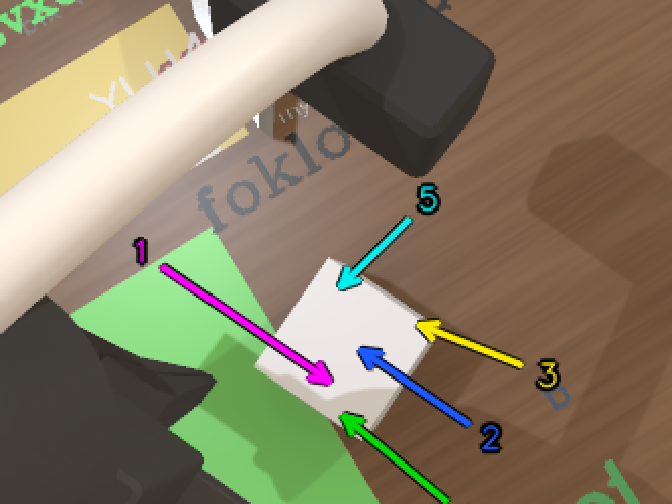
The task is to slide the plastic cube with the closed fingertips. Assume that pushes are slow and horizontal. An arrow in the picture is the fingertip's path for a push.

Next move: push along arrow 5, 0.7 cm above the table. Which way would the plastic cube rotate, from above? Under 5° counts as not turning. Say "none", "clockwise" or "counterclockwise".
counterclockwise
